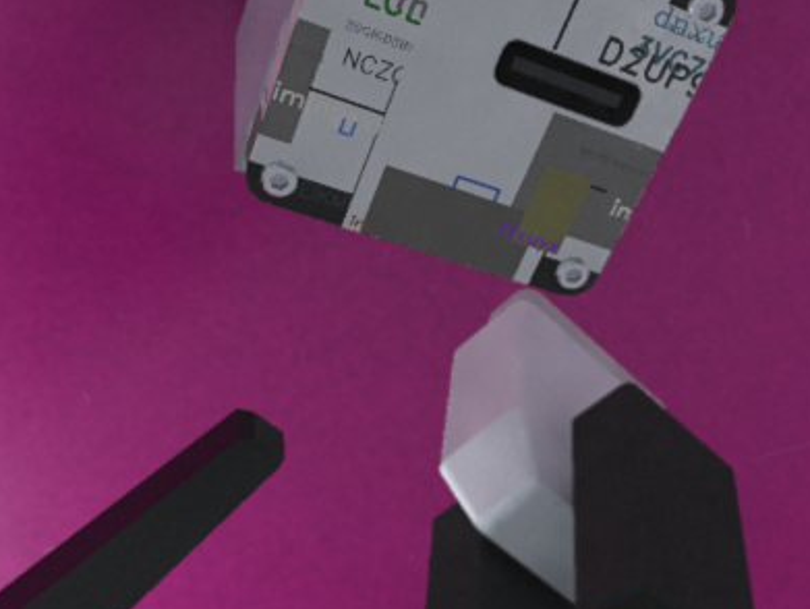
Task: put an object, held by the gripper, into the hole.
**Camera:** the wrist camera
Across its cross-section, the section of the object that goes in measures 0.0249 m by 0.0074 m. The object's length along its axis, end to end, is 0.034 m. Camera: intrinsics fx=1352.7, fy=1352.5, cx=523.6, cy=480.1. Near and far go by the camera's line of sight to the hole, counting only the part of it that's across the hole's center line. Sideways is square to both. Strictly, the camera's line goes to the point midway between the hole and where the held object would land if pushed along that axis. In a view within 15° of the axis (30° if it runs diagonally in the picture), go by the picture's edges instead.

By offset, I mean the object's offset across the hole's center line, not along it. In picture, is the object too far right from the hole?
No
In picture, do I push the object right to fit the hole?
Yes
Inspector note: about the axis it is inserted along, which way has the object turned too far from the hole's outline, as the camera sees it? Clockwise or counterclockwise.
clockwise
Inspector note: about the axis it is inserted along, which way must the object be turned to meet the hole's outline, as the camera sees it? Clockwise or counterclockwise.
counterclockwise
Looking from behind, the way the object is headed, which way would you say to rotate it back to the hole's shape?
Counterclockwise.
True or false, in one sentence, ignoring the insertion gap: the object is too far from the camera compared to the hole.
False, it is not too far from the camera.
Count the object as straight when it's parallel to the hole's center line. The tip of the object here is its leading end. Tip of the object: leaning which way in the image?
Right
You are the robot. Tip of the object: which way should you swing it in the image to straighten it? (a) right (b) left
b
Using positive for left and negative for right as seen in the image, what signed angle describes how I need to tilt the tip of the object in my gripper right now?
10°
